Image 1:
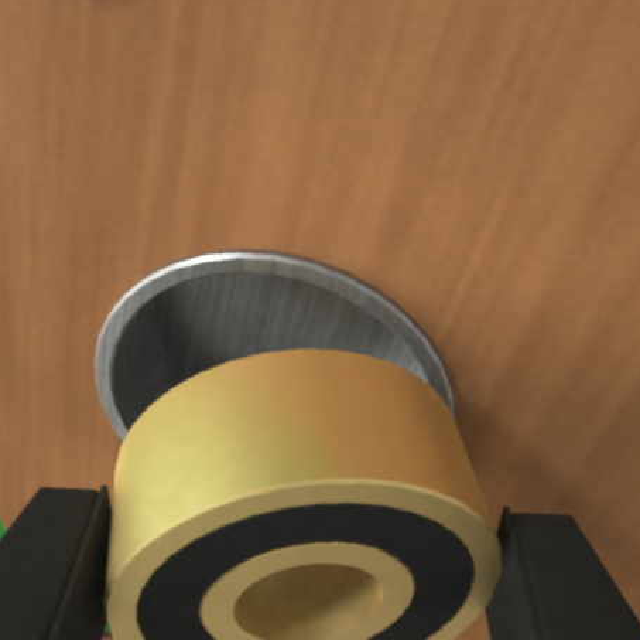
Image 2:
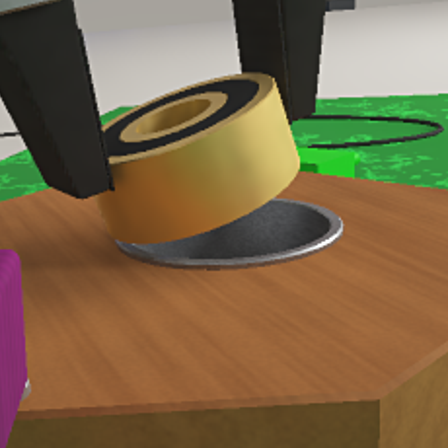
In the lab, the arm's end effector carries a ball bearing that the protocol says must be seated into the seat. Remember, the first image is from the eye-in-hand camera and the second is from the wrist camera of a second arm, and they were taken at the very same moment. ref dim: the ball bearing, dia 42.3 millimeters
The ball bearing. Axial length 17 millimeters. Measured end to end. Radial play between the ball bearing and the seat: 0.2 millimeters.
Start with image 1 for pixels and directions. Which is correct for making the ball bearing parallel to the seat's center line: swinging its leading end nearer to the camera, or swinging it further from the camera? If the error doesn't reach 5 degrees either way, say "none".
none

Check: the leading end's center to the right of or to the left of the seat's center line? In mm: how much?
right, 4.9 mm

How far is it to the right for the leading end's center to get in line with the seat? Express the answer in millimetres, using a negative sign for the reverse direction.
-4.9

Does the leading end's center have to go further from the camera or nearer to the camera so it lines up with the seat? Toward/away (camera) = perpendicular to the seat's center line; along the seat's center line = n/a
nearer

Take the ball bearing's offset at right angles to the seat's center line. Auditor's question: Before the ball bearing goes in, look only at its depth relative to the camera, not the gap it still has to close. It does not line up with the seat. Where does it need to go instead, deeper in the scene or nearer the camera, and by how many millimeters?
Nearer the camera, 1.6 mm

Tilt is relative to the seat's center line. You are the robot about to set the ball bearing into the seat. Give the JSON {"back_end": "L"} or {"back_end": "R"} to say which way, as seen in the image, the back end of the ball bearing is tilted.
{"back_end": "R"}

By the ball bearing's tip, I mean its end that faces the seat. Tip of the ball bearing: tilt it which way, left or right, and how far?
17° to the right
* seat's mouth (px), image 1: x=268, y=411
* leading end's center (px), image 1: x=290, y=474
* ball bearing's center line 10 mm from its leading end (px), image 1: x=300, y=546
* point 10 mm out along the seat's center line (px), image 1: x=251, y=468
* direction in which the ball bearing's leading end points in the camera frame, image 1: [-0.12, -0.64, 0.76]
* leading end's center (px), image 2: x=201, y=191
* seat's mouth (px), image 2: x=227, y=225
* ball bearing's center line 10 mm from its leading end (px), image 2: x=185, y=148
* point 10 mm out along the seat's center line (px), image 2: x=225, y=179
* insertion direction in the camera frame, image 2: [0.08, 0.94, 0.33]
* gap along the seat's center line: 7.9 mm
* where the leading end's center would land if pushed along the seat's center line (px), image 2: x=203, y=228
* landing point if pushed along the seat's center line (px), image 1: x=301, y=428

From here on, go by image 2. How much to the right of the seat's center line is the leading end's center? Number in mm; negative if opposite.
-5.1

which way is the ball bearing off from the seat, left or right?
left

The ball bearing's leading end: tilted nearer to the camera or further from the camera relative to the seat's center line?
further

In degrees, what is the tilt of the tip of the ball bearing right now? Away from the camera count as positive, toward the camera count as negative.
+7°
